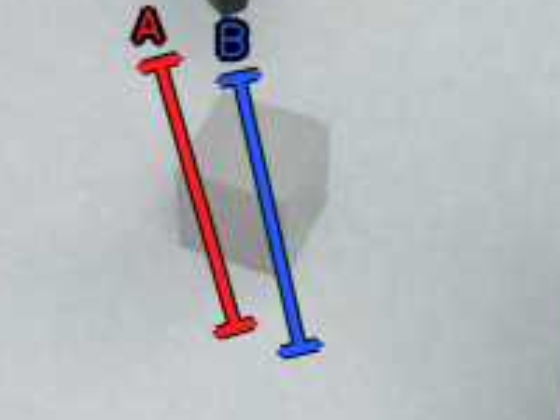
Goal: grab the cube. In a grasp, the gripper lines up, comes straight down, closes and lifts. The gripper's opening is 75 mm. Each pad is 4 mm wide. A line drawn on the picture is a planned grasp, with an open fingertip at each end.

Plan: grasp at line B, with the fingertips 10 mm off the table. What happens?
It's held firmly, and lifts cleanly.
